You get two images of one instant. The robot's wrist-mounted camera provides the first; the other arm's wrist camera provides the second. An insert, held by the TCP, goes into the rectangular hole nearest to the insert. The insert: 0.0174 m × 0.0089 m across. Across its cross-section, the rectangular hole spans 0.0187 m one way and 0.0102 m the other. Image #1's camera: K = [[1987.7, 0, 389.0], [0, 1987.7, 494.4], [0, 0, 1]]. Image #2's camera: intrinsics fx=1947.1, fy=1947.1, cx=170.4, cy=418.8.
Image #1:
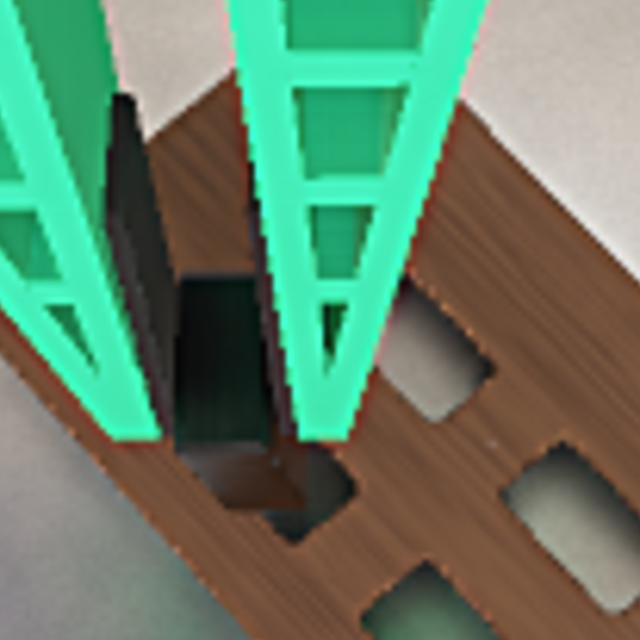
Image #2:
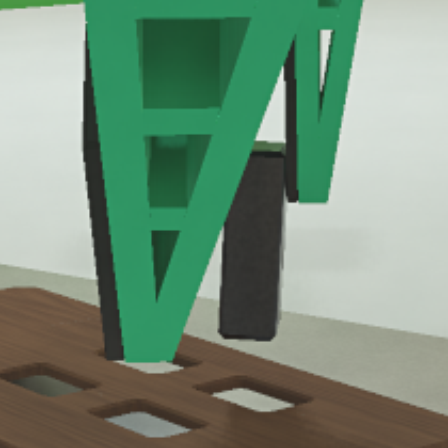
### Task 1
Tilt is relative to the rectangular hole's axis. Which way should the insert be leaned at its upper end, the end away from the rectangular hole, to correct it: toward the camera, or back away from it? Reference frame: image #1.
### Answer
Back away from it
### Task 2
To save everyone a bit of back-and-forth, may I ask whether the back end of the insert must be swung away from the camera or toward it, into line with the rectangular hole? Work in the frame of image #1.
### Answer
Away
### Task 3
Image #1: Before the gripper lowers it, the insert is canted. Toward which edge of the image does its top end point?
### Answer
Left
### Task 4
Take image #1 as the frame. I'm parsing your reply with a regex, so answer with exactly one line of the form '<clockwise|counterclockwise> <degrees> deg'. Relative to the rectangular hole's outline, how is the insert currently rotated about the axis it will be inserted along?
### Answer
clockwise 42 deg
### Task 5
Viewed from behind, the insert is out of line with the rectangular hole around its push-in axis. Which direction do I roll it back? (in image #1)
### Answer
Counterclockwise
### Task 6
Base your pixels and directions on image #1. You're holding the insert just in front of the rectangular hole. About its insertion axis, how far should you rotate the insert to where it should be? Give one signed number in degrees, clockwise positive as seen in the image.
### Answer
-42°
